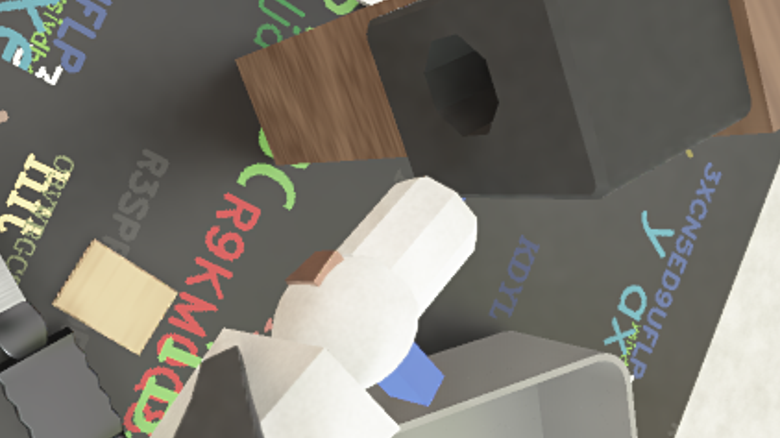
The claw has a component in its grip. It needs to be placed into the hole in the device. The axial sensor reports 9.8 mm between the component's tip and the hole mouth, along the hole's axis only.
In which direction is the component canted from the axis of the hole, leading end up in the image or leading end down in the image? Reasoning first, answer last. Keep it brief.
Leading end at (441, 208)
30 mm back along its center line: (316, 354)
If it were straight, that would be at (274, 295)
The difference has a component of 72.6 px down in the image
At about 7.11 px/mm, that's 72.6 / 7.11 = 10.2 mm
Its rear end leans asin(10.2 / 30) = 20° that way, so its leading end points up in the image
Final answer: up
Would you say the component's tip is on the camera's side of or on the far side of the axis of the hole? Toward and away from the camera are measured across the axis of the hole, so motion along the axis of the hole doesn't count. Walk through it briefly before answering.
Leading end at (441, 208), hole at (459, 87)
Gap along the axis ≈ 9.8 mm
Pushed straight in, it lands at (490, 182)
Its miss has a component of 12.8 px away from the camera
Scale that way ≈ 3.91 px/mm
Offset = 12.8 / 3.91 = 3.3 mm
Final answer: far side
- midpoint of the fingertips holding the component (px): (249, 411)
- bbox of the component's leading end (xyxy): [408, 176, 476, 238]
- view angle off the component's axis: 63 deg
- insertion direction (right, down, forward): [0.84, -0.43, 0.34]
